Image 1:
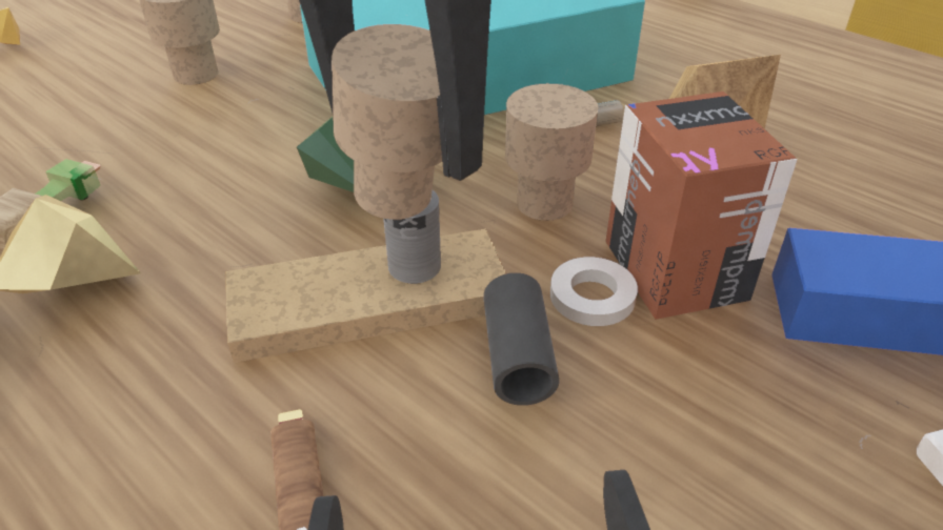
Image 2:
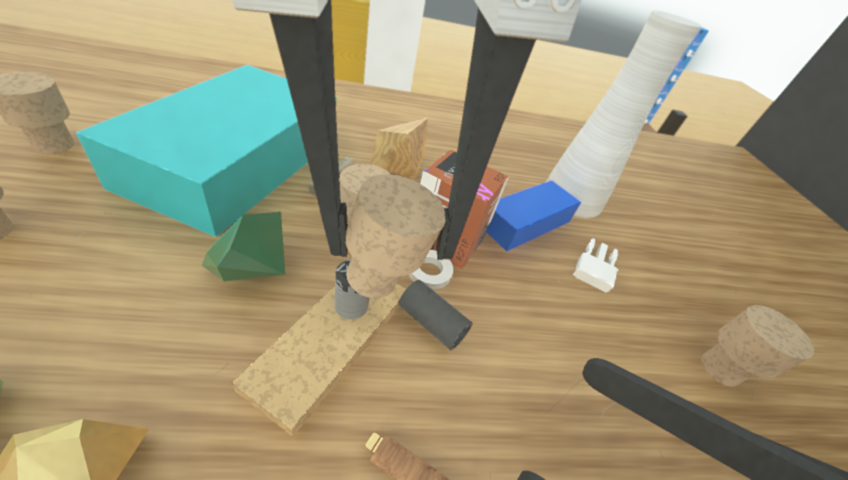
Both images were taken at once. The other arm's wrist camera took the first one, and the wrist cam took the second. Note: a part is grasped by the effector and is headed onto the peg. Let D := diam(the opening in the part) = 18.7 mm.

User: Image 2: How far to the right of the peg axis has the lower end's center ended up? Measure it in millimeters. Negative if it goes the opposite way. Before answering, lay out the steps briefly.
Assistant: Lower end at (371,277), peg at (354,270)
Gap along the axis ≈ 12.2 mm
Pushed straight on, it lands at (369,294)
Its miss has a component of 17.5 px to the right
Scale that way ≈ 2.11 px/mm
Offset = 17.5 / 2.11 = 8.3 mm
=> +8.3
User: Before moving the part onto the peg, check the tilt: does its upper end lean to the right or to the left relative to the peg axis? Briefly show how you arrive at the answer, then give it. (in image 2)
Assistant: Lower end at (371,277)
30 mm back along its center line: (391,231)
If it were straight, that would be at (378,228)
The difference has a component of 13.3 px to the right
At about 2.56 px/mm, that's 13.3 / 2.56 = 5.2 mm
Its upper end leans asin(5.2 / 30) = 10° that way, so its lower end points to the left
=> Right
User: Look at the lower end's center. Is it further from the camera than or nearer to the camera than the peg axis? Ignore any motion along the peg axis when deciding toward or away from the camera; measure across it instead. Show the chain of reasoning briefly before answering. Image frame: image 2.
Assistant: Image 2: lower end at (371,277), peg at (354,270)
Image 1: lower end at (393,192), peg at (410,195)
Let g be the gap along the axis, d the offset away from image 2's camera, and s the offset to the right in image 2
s ≈ 8.3 mm
In image 2 it looks -2.8 mm out along the axis: 0.65 g + 0.76 d - 0.03 s = -2.8
In image 1 it looks -4.9 mm across the axis (right is positive): 0.75 d + 0.66 s = -4.9
Solving: g = 12.3 mm, d = -13.8 mm
=> Nearer
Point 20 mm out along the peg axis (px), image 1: (406,141)
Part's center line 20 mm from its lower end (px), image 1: (396,139)
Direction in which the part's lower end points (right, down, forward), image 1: [-0.12, 0.66, 0.74]
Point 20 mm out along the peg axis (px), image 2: (357,241)
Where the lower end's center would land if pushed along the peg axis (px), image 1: (395,225)
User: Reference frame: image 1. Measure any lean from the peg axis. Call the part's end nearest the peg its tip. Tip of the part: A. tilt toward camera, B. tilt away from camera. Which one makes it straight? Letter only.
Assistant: A
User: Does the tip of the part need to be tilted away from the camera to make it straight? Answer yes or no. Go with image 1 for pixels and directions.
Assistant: no
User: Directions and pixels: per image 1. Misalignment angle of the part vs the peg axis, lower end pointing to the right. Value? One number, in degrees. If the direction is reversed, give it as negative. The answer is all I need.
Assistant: -6
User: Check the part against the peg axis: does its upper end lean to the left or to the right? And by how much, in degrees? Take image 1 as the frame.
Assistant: Right, 6°
